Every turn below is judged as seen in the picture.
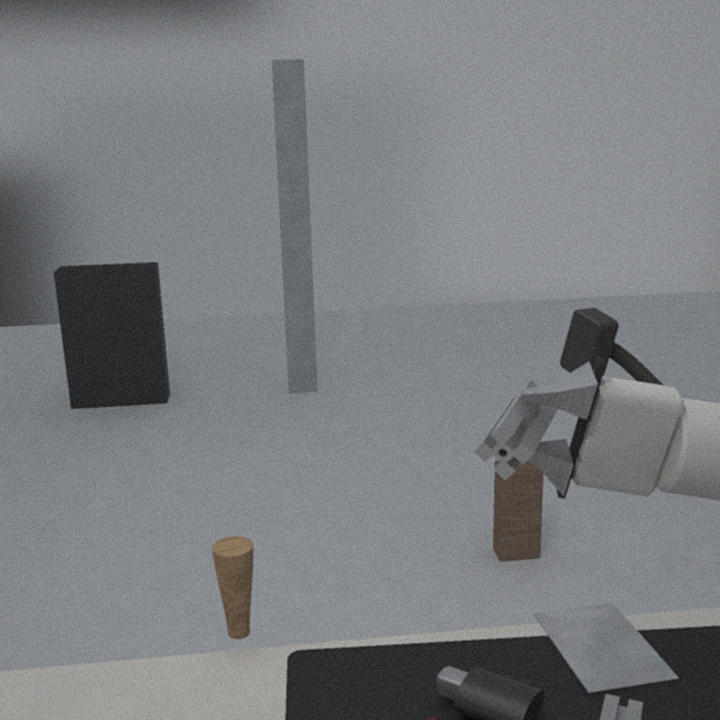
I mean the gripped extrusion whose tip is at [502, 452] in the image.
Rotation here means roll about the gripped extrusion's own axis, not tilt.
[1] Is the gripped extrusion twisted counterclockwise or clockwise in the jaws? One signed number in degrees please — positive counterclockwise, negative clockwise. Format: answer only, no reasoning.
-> -27
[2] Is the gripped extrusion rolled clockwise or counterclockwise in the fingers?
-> clockwise
